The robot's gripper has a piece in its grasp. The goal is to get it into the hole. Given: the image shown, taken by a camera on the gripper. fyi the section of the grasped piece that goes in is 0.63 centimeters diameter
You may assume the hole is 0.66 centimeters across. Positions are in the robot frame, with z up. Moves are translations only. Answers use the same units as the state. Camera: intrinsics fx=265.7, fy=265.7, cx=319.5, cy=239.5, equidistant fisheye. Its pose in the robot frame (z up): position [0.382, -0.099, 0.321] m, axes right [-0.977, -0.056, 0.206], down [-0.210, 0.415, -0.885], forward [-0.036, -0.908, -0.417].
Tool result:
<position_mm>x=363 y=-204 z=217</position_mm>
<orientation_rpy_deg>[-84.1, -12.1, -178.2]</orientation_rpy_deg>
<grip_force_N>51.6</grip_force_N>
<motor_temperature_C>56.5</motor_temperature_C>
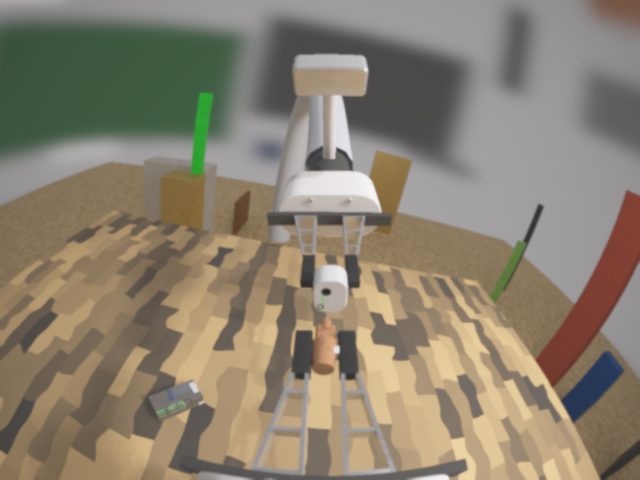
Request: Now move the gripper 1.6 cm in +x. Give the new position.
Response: x=379 y=-204 z=217
